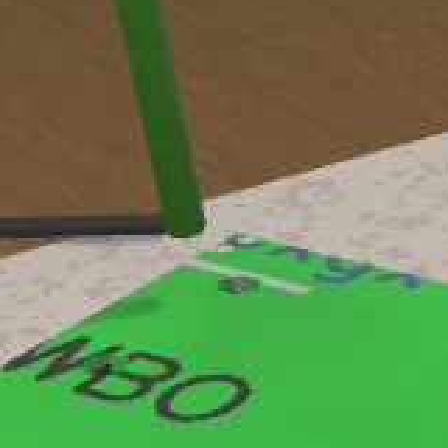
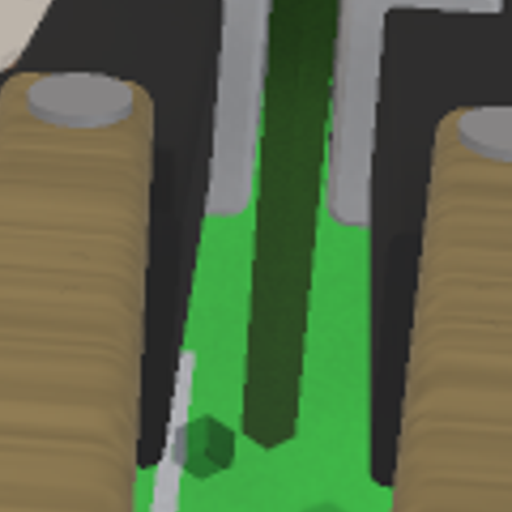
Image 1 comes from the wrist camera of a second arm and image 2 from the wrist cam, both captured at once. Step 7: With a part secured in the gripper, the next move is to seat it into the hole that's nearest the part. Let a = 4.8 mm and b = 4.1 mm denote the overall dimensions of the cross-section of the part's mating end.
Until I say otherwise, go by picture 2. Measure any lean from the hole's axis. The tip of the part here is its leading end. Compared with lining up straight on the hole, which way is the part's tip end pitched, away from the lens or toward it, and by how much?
Away from the lens, 7°

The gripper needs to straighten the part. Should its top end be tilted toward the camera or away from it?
away

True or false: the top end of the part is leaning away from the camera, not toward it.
False

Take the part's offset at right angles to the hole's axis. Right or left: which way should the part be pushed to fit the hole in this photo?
It should be pushed to the left.

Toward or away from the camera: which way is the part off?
Toward the camera

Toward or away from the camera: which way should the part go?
Away from the camera
